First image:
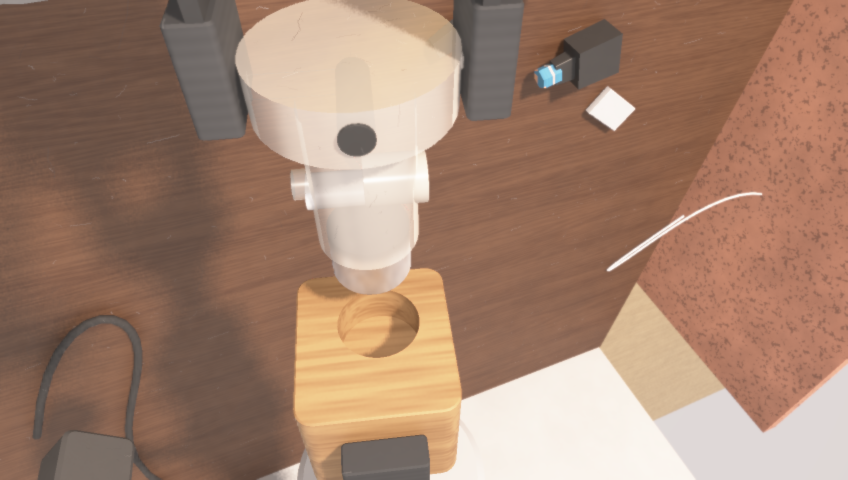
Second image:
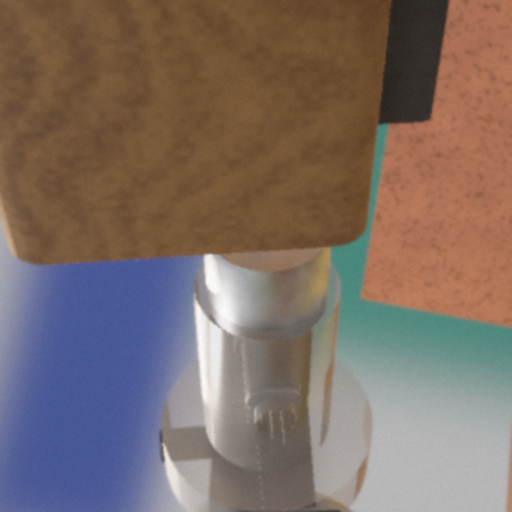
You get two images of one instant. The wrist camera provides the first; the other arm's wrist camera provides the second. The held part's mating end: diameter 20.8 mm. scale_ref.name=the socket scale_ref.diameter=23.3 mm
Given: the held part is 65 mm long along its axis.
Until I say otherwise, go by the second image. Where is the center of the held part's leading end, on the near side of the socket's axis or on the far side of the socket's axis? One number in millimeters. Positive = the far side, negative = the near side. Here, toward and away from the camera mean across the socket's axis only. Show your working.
The second image: tip at (267,228), socket at (221,145)
The first image: tip at (372,265), socket at (378,322)
Let g be the gap along the axis, d the offset away from the second image's camera, and s the offset to the right in the second image
s ≈ 6.8 mm
In the second image it looks 13.4 mm out along the axis: 0.79 g - 0.61 d + 0.02 s = 13.4
In the first image it looks -0.1 mm across the axis (right is positive): 1.0 d - 0.04 s = -0.1
Solving: g = 16.9 mm, d = 0.2 mm
Answer: 0.2
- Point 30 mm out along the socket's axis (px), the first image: (371,252)
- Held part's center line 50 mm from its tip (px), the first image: (356,111)
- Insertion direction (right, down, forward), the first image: [0.00, 0.68, 0.74]
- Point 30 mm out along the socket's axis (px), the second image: (228,285)
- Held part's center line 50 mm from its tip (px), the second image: (267,410)
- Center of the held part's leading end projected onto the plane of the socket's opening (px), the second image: (267,144)
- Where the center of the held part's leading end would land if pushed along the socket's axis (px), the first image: (376,303)
